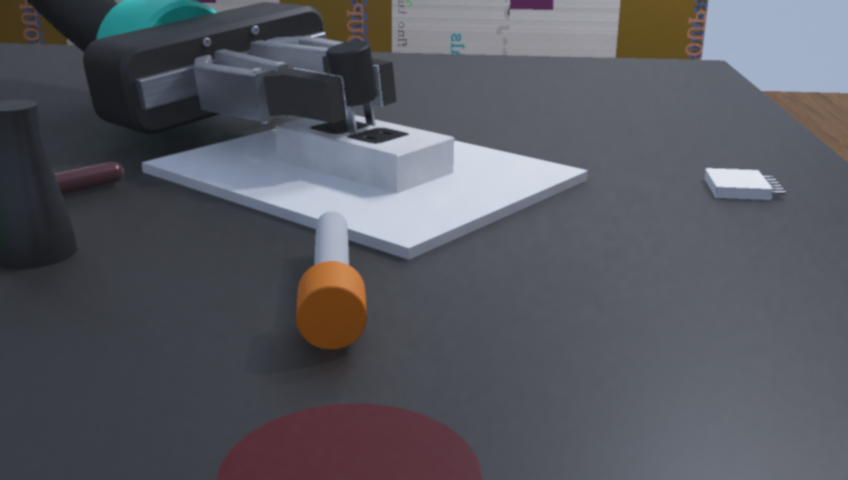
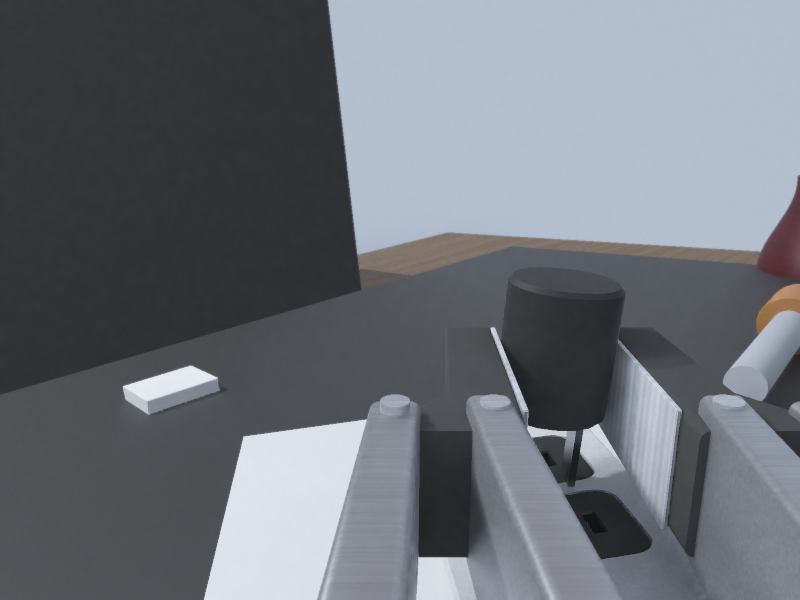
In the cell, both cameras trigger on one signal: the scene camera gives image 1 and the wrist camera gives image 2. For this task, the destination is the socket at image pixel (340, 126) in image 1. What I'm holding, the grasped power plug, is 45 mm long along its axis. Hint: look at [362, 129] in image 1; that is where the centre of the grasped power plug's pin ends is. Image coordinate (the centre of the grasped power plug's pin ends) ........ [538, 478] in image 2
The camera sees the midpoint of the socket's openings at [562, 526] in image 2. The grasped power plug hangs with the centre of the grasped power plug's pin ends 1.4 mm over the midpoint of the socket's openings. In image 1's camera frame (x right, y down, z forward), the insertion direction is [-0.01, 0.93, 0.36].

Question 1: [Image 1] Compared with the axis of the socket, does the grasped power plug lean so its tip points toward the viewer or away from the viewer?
away

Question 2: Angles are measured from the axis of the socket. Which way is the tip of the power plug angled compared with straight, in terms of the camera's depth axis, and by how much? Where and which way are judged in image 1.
Away from the camera, 4.4°
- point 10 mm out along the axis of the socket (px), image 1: [339, 108]
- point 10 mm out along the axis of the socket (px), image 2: [559, 480]
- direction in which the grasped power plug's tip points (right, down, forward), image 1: [0.14, 0.89, 0.44]

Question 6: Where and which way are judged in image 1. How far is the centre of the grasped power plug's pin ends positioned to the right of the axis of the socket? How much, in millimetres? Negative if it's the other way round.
12
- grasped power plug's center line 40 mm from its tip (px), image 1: [349, 55]
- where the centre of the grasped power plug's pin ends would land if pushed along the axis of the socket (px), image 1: [362, 131]
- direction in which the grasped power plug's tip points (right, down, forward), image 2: [-0.07, 0.96, 0.28]

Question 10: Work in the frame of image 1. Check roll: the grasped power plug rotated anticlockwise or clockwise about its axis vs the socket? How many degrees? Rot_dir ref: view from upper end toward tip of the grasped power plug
clockwise, 6.7°

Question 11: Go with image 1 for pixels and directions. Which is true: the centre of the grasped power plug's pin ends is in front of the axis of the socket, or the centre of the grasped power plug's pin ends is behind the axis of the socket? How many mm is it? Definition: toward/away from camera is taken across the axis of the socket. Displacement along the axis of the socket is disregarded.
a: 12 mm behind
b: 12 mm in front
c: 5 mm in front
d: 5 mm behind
b

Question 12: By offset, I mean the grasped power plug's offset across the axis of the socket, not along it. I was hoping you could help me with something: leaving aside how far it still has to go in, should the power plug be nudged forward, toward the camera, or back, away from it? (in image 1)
back

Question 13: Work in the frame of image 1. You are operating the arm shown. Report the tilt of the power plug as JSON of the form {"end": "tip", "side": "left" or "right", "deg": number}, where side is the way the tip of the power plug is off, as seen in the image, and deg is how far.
{"end": "tip", "side": "right", "deg": 8.9}

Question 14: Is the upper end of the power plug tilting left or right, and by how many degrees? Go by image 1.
Left, 8.9 degrees
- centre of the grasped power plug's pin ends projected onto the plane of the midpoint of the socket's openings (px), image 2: [538, 484]
